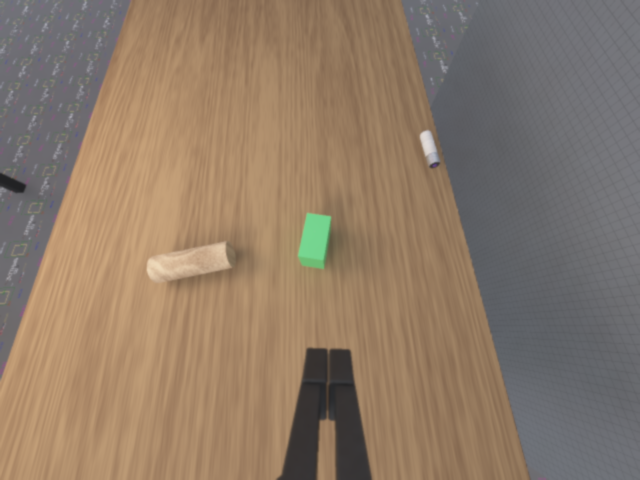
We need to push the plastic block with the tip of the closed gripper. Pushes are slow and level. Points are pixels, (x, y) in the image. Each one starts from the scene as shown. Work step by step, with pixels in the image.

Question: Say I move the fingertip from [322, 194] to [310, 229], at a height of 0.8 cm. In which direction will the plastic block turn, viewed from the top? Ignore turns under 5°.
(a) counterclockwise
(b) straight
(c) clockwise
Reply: Center of mass: [315, 242]
Looking along the push, its line passes 1.3 cm right of the center of mass.
Pushing on the right turns it counterclockwise.
Answer: a

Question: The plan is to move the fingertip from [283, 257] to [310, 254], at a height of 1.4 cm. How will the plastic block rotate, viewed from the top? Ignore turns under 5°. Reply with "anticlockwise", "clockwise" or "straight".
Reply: Center of mass: [315, 242]
Looking along the push, its line passes 1.2 cm right of the center of mass.
Pushing on the right turns it counterclockwise.
Answer: anticlockwise
